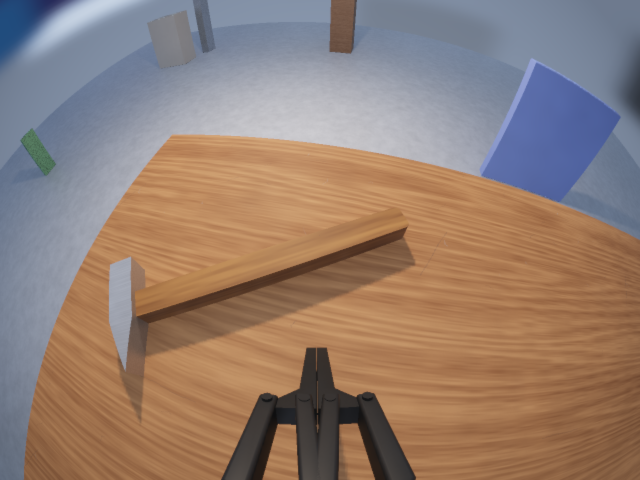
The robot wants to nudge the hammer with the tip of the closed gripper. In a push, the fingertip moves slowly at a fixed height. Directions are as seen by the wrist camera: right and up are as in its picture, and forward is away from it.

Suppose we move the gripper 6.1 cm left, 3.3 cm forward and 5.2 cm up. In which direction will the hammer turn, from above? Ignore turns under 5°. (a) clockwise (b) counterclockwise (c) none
b

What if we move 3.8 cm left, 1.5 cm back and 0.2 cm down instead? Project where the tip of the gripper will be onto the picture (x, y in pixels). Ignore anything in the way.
[245, 366]

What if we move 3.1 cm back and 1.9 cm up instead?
[315, 345]
